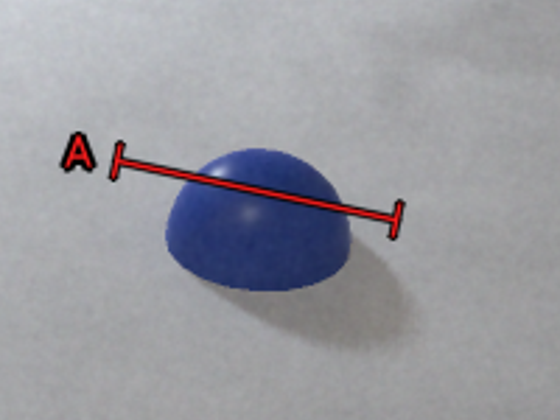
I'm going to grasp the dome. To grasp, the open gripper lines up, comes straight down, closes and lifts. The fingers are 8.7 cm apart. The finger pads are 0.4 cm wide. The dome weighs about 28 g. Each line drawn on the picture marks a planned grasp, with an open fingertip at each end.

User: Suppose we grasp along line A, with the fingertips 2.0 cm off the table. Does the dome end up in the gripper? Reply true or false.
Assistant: false
